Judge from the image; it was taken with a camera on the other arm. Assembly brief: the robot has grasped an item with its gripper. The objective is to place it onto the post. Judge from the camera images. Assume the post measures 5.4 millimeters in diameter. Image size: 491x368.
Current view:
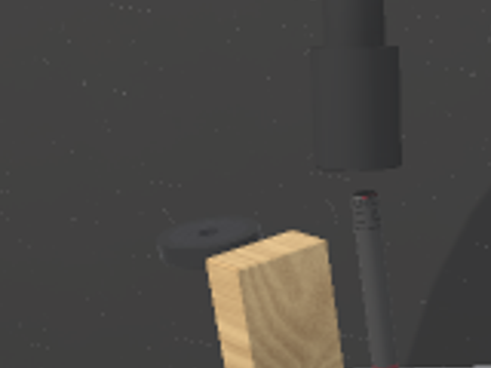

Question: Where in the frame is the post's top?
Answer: (364, 193)

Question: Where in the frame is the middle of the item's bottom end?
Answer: (358, 166)

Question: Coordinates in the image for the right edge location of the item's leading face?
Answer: (401, 165)

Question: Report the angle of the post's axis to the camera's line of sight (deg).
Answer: 74°

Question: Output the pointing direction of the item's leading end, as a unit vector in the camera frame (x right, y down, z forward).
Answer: [0.01, 0.97, 0.26]

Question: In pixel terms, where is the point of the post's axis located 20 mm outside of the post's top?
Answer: (351, 92)

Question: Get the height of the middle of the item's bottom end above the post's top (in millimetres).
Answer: 5.2 mm

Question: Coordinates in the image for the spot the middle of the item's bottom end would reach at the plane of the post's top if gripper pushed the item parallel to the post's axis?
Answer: (361, 192)

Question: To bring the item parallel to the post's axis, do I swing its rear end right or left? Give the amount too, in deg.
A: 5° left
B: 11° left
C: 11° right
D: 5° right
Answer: A

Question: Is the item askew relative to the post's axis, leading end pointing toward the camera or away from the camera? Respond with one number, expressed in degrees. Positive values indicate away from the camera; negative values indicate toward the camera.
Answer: -9

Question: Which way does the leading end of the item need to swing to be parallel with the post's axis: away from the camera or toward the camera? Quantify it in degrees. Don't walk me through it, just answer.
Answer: away, 9°
